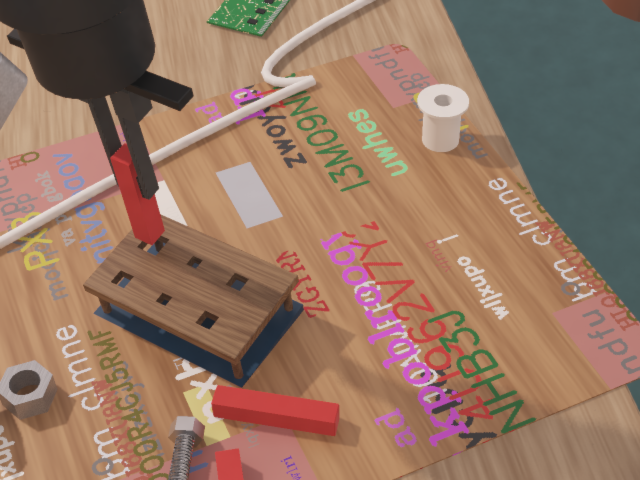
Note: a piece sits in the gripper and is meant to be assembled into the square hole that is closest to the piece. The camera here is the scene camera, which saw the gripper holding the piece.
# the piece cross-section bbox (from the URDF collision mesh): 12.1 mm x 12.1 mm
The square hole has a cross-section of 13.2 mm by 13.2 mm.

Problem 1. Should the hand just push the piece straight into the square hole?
Yes. It's lined up and straight, so slide it straight in.
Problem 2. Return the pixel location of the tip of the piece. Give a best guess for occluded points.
[150, 234]
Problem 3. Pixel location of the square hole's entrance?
[153, 243]
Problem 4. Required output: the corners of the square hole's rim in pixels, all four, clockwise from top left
[150, 231], [169, 239], [155, 255], [136, 247]
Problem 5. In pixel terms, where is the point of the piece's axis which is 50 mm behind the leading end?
[132, 174]
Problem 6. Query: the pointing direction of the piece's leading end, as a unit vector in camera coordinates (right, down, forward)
[0.07, 0.63, 0.77]
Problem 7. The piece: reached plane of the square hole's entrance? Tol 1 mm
No
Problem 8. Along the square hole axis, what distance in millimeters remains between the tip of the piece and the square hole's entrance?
7.9 mm
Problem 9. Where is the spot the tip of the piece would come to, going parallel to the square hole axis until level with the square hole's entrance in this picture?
[152, 243]
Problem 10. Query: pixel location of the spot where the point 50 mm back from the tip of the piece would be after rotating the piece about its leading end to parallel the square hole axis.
[132, 174]
